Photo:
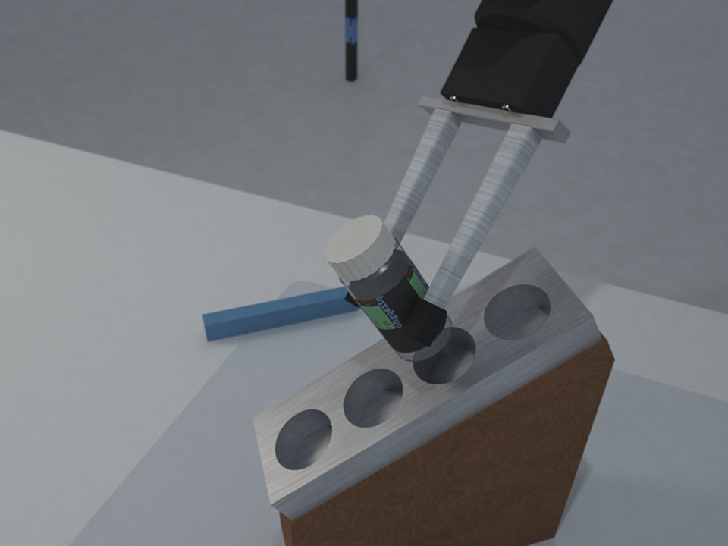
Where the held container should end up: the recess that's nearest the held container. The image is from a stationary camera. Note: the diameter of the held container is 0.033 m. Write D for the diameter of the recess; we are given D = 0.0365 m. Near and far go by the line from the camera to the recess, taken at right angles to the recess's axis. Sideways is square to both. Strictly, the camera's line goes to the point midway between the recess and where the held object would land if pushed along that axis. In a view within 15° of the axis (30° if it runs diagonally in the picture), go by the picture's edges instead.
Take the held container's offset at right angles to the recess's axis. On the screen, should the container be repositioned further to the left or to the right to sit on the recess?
It should be repositioned further to the right.
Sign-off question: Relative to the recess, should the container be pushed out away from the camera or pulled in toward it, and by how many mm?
Out away from the camera, 3 mm
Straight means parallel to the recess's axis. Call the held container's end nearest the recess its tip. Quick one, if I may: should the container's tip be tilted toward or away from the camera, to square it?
Away
